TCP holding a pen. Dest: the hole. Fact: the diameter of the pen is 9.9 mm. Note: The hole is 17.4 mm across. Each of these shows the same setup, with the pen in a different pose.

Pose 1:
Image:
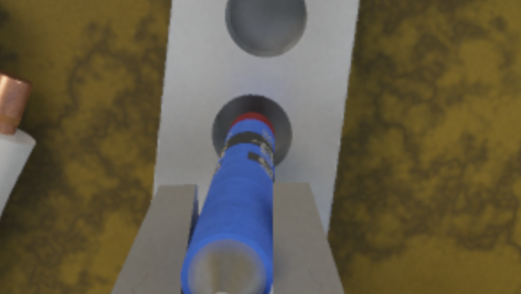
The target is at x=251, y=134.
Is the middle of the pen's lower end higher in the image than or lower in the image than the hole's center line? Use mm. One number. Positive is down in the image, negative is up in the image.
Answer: 0.0

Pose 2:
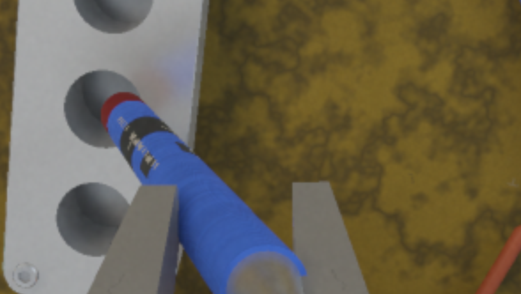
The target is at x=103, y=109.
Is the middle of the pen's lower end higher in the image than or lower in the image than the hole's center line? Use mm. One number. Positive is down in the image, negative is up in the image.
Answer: -0.6

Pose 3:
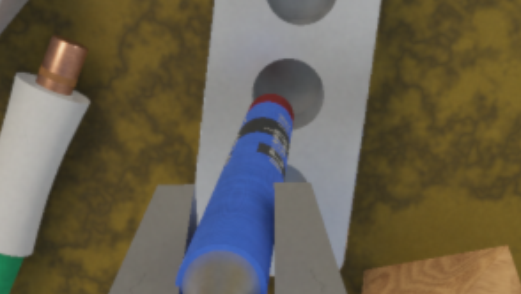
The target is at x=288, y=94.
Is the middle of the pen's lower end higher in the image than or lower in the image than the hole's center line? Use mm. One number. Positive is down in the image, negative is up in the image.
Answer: 0.8

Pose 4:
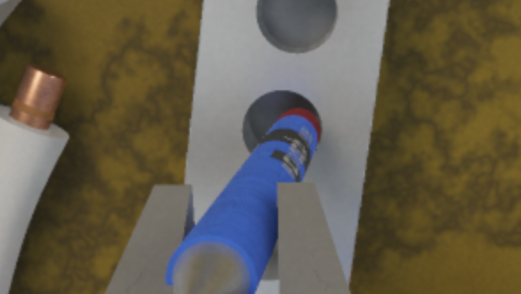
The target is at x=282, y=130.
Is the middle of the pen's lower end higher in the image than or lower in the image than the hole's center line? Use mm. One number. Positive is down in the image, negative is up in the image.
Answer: -0.2

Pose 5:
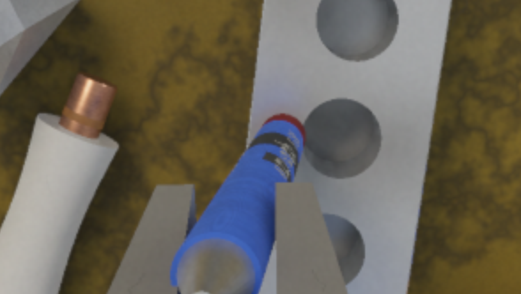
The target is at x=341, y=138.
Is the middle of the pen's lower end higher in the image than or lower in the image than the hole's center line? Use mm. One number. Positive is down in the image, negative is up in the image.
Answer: -0.6

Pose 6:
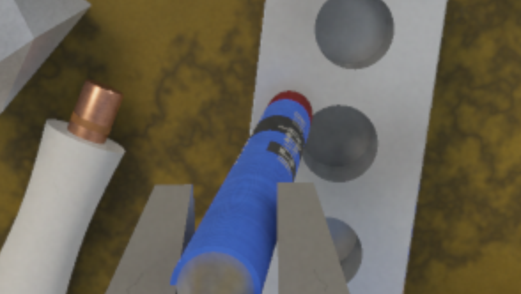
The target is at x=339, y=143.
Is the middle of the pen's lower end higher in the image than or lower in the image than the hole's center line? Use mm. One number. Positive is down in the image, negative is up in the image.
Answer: -7.6

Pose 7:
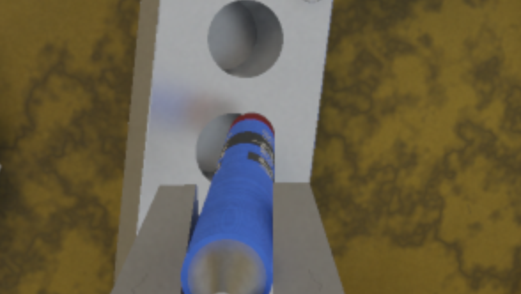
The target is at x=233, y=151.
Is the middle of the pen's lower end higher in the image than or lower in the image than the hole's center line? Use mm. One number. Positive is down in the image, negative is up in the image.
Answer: -5.4

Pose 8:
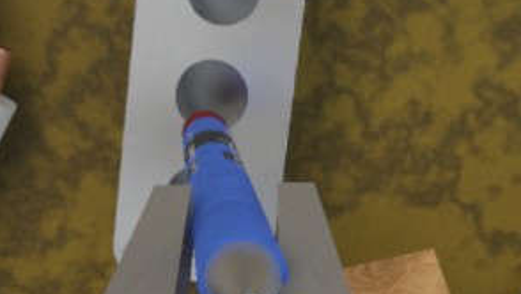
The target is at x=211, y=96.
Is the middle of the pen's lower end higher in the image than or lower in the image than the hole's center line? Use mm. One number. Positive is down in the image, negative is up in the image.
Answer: 5.3
